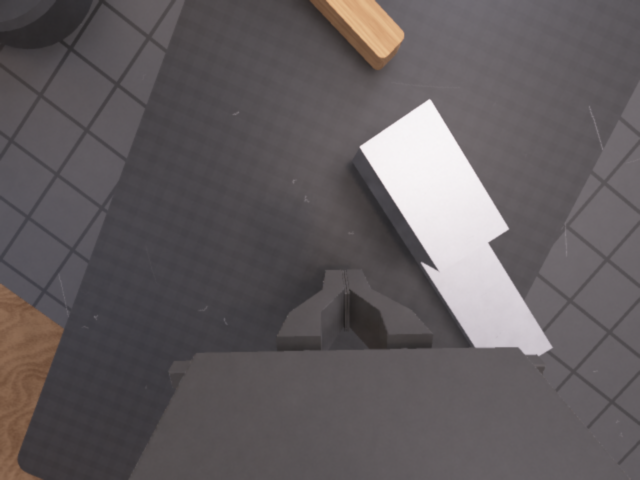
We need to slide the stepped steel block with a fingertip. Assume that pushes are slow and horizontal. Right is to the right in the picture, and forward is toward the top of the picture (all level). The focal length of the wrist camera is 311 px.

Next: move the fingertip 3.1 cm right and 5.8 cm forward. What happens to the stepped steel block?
It slides, and turns clockwise by about 15° (seen from above).
